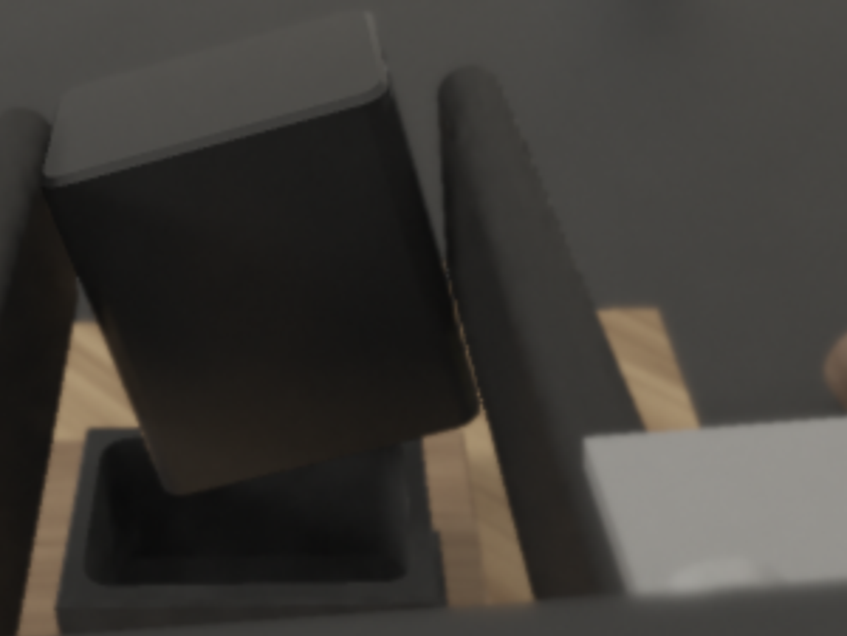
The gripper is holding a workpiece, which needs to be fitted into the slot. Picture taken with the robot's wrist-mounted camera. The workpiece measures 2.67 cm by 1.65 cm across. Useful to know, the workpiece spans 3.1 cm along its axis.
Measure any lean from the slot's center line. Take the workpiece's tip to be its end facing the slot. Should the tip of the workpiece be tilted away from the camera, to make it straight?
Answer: Yes

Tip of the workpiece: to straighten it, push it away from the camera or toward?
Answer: Away

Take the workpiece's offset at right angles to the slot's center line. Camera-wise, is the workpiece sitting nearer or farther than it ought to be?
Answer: farther

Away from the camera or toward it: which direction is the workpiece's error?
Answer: Away from the camera.

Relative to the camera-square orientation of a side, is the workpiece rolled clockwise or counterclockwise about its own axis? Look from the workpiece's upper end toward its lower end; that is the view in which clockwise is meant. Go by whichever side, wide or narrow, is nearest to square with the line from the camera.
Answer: clockwise

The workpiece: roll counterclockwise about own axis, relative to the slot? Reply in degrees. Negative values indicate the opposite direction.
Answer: 2.7

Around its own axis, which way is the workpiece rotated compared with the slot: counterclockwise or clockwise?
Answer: counterclockwise

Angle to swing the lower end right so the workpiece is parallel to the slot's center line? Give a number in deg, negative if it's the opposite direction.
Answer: -13.4
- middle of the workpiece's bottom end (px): (317, 401)
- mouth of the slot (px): (249, 505)
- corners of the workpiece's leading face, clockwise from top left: (176, 381), (452, 312), (479, 424), (170, 498)
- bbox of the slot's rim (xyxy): [78, 431, 416, 586]
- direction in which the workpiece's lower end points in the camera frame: [0.30, 0.87, 0.39]
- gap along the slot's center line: 9 mm
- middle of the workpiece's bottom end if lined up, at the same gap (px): (242, 421)
